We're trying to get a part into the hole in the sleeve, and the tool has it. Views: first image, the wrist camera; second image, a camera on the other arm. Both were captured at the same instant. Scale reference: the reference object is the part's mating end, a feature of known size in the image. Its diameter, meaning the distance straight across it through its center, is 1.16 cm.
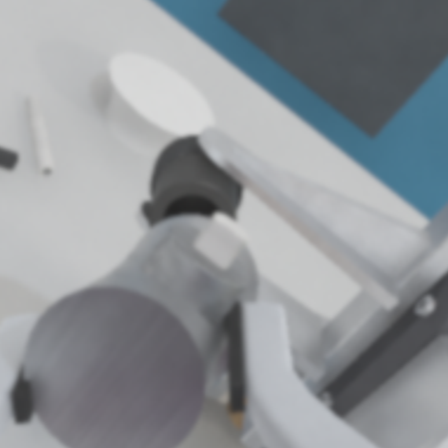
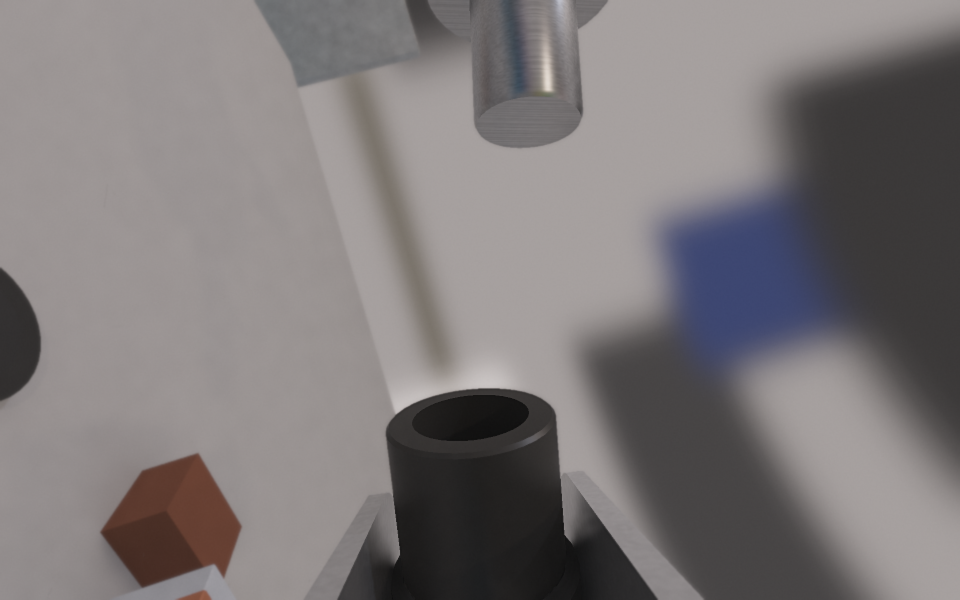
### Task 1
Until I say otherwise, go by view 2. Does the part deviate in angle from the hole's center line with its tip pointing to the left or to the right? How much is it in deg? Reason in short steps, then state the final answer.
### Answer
Tip at (528, 125)
10 mm back along its center line: (523, 38)
If it were straight, that would be at (521, 24)
The difference has a component of 3.9 px to the right
At about 9.45 px/mm, that's 3.9 / 9.45 = 0.4 mm
Its back end leans asin(0.4 / 10) = 2° that way, so its tip points to the left
Answer: left, 2°

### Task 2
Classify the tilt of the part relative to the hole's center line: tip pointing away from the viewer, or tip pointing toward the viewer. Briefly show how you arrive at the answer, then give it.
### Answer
If it were straight, the part would be seen about 101° from end-on
It's seen about 117° from end-on
Its back end leans 117 - 101 = 16° away from the viewer, so its tip points toward the viewer
Answer: toward

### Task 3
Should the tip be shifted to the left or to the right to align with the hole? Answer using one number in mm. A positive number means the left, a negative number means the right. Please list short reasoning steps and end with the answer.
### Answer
Tip at (528, 125), hole at (470, 415)
Gap along the axis ≈ 31.2 mm
Pushed straight in, it lands at (548, 404)
Its miss has a component of 78.2 px to the right
Scale that way ≈ 8.73 px/mm
Offset = 78.2 / 8.73 = 9.0 mm
Answer: 9.0

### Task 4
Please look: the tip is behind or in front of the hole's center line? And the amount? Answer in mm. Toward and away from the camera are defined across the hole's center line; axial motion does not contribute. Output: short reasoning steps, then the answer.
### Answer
View 2: tip at (528, 125), hole at (470, 415)
View 1: tip at (212, 257), hole at (192, 222)
Let g be the gap along the axis, d the offset away from view 2's camera, and s the offset to the right in view 2
s ≈ 9.0 mm
In view 2 it looks 29.3 mm out along the axis: 0.93 g + 0.37 d - 0.03 s = 29.3
In view 1 it looks 4.1 mm across the axis (right is positive): -0.8 d + 0.61 s = 4.1
Solving: g = 31.1 mm, d = 1.7 mm
Answer: behind, 1.7 mm
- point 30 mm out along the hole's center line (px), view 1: (185, 291)
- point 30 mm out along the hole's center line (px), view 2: (444, 141)
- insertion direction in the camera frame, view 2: [0.09, 0.99, 0.14]
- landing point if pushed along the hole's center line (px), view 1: (216, 190)
